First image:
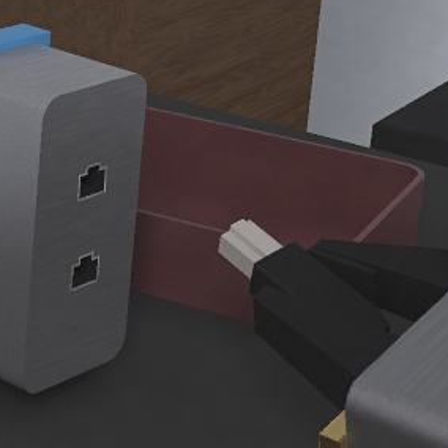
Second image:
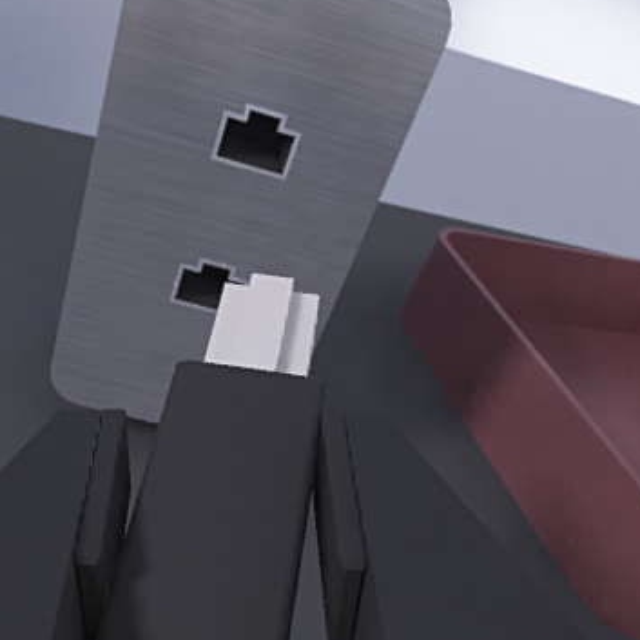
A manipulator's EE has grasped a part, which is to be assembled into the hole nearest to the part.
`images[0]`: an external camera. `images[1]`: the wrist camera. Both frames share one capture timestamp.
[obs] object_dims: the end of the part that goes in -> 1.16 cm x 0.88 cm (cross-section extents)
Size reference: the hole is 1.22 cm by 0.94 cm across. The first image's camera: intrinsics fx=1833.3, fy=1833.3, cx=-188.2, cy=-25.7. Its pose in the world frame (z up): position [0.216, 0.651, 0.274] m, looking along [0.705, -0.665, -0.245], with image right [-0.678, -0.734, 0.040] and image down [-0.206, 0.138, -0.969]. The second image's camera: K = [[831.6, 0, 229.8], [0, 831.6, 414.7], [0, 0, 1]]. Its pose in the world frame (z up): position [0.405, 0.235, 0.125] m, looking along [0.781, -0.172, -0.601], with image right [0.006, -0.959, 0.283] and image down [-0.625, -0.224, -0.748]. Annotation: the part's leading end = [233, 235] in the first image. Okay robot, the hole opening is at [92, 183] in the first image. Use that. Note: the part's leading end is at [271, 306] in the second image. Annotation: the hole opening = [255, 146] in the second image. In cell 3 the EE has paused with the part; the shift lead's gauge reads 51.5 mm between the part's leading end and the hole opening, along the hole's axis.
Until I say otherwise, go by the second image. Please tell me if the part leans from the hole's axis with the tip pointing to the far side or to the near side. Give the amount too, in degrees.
Near side, 14 degrees
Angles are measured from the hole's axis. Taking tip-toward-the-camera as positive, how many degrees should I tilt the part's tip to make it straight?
-14 degrees
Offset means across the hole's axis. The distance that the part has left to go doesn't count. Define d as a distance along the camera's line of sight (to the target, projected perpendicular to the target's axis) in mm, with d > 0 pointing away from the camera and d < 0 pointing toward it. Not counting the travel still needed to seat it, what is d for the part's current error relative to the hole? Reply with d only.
1.1
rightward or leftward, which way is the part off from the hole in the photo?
rightward
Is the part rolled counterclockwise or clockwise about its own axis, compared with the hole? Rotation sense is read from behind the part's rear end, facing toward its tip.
Counterclockwise
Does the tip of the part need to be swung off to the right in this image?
No.
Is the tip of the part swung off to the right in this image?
Yes.
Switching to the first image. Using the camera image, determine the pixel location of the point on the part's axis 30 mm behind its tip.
[309, 297]
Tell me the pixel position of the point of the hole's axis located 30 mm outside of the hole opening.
[170, 212]
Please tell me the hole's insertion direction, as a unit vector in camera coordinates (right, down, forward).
[-0.68, -0.21, 0.71]
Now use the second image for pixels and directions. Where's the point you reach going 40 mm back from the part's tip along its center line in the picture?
[207, 599]
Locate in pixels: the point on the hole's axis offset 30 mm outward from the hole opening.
[259, 223]
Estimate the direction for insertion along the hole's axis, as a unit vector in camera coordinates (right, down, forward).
[0.01, -0.62, 0.78]
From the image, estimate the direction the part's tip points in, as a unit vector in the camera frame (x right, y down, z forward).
[0.19, -0.79, 0.59]
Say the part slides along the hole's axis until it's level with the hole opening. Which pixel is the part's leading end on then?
[261, 151]
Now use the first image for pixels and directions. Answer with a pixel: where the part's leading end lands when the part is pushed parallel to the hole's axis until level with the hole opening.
[94, 184]
